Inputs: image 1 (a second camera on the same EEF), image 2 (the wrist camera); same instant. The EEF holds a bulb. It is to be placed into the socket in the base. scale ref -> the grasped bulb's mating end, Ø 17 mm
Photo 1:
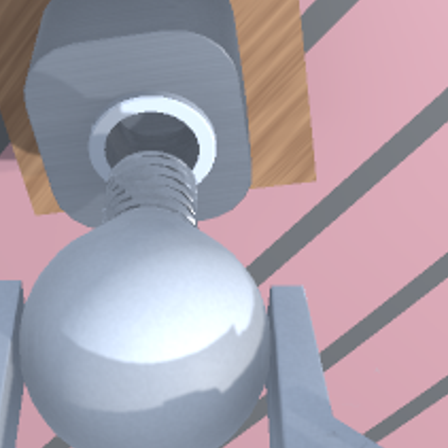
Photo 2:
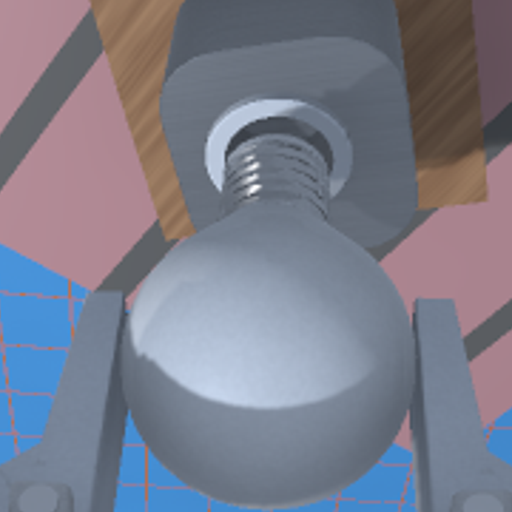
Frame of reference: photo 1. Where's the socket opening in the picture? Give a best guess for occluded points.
(151, 150)
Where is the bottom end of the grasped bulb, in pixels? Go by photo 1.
(151, 185)
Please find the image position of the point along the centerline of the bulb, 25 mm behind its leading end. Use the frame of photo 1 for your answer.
(147, 279)
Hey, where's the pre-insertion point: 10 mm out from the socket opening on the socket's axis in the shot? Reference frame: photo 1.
(150, 184)
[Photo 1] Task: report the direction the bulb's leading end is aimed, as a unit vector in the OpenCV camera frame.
[-0.02, -0.68, 0.73]
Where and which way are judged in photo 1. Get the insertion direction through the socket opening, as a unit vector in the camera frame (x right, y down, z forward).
[-0.02, -0.68, 0.73]
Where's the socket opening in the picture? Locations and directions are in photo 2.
(278, 161)
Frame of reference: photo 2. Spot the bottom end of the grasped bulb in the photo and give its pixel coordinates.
(276, 173)
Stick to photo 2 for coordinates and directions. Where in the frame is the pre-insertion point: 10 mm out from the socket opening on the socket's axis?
(277, 200)
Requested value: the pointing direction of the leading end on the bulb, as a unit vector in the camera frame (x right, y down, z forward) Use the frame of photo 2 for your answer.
[-0.02, -0.69, 0.73]
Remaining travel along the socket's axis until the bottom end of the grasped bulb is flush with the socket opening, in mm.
6.9 mm
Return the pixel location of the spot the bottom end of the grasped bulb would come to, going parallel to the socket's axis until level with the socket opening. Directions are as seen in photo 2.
(277, 147)
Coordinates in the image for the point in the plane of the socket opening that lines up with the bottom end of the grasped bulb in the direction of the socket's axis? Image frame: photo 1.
(152, 162)
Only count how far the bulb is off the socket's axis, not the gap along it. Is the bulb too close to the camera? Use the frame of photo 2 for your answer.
Yes.
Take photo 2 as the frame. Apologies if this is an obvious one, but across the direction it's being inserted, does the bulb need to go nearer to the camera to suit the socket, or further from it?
further
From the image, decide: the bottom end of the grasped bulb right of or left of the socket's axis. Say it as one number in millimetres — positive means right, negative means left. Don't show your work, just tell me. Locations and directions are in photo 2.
-0.3
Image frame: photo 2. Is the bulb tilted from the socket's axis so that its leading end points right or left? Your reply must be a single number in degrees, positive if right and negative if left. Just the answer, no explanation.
0
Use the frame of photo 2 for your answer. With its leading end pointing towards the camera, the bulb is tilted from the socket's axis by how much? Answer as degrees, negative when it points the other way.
0
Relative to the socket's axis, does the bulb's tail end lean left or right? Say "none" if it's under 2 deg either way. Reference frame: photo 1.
none
